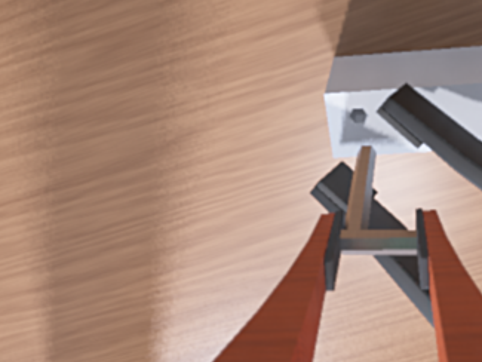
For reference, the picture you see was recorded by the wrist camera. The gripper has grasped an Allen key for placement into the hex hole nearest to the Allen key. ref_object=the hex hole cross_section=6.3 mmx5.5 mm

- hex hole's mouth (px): [358, 116]
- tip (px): [367, 152]
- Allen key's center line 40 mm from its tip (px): [354, 237]
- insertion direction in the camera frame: [0.01, -0.49, 0.87]
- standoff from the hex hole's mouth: 31.0 mm
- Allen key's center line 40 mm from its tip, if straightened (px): [360, 232]
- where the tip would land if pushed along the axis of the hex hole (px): [370, 108]
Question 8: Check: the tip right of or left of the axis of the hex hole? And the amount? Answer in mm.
right, 3.9 mm
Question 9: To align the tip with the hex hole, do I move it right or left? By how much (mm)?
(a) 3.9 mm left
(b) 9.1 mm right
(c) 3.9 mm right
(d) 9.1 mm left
a
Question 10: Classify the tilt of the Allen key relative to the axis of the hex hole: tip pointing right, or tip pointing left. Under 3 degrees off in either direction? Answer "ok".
ok
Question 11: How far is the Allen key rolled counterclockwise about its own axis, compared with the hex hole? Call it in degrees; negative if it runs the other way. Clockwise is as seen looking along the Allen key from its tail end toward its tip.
-2
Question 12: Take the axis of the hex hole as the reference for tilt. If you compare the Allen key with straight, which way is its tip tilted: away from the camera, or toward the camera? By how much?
Toward the camera, 2 degrees
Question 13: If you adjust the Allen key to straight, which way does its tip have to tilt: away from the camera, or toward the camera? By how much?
Away from the camera, 2 degrees
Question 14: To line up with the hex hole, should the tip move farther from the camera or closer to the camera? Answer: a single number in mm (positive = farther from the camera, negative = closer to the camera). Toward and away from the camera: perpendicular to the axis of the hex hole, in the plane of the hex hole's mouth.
3.5
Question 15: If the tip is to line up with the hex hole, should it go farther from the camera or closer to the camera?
farther
